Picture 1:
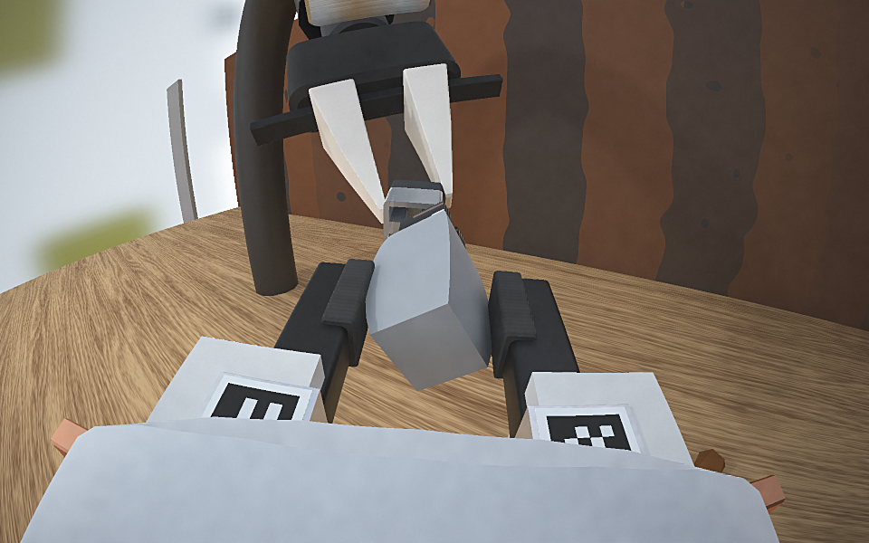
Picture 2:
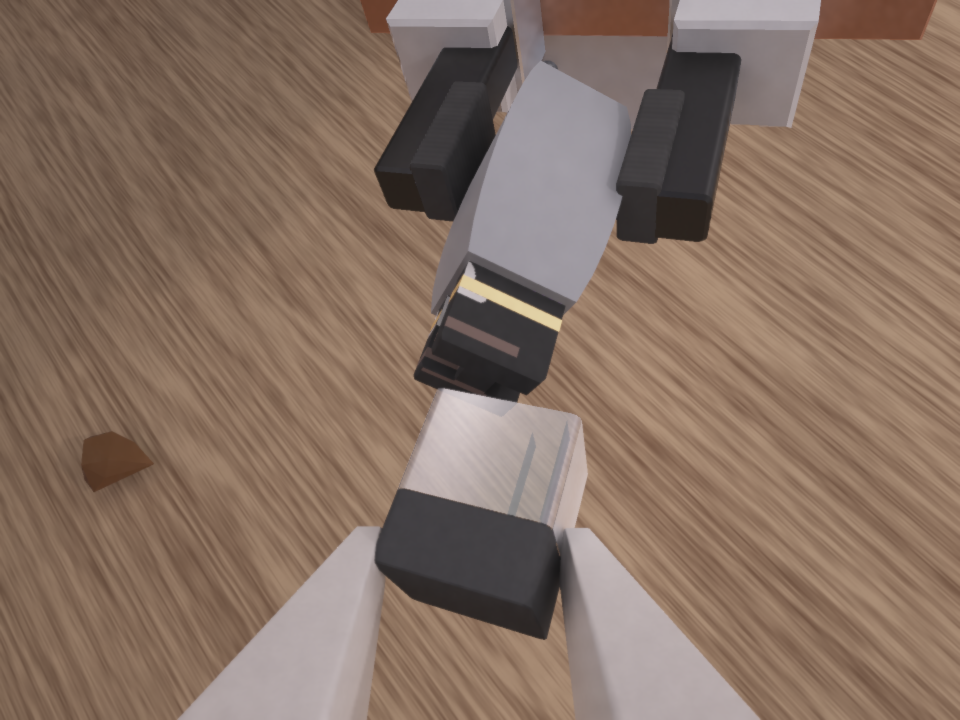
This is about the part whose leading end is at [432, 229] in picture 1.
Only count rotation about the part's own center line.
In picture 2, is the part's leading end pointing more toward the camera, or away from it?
toward
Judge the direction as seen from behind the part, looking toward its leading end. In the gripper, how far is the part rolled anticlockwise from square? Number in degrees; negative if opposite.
31
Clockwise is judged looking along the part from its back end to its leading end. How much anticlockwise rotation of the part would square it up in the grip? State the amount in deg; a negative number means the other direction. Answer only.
-31
